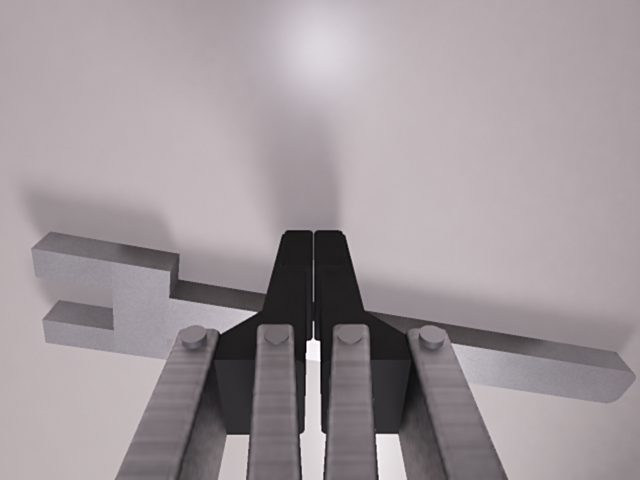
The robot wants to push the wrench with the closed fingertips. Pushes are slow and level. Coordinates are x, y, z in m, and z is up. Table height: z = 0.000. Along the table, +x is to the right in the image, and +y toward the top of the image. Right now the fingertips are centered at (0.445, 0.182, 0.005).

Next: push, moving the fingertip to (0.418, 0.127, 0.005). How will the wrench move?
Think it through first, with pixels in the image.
The push goes from (313, 266) to (238, 396).
In the image, it goes mostly down.
The center of mass is at (330, 333).
The push's line passes left of the center of mass.
Pushing down, left of the center of mass, turns it counterclockwise.
Answer: It slides, and turns counterclockwise by about 25° (seen from above).
